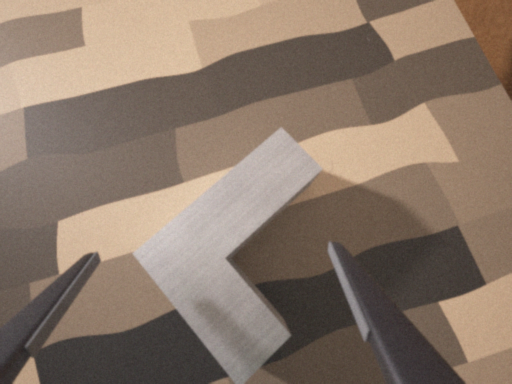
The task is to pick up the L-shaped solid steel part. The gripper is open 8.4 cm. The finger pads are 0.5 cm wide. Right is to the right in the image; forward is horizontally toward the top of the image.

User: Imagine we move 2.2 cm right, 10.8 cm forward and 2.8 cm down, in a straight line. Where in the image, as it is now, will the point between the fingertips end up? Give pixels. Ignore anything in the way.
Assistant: (268, 52)

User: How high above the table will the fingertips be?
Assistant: 2.2 cm

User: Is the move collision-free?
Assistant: Yes.

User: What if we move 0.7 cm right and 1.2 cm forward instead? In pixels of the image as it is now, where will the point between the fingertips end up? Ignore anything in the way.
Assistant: (234, 218)

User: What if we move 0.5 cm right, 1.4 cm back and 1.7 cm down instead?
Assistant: (230, 287)

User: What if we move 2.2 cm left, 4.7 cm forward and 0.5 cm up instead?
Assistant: (160, 127)

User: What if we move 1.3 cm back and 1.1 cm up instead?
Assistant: (208, 292)
